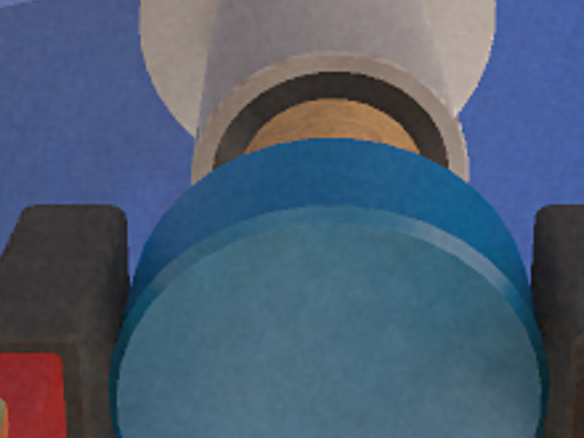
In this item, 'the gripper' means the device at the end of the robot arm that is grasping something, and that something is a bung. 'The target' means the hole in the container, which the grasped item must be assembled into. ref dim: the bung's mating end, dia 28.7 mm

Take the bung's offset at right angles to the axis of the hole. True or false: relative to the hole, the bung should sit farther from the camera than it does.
True
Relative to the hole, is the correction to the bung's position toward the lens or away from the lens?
Away from the lens
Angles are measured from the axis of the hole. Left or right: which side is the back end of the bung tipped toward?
Left
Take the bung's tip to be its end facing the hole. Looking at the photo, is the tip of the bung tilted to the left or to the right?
To the right.
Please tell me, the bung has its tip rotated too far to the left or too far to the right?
Too far to the right.
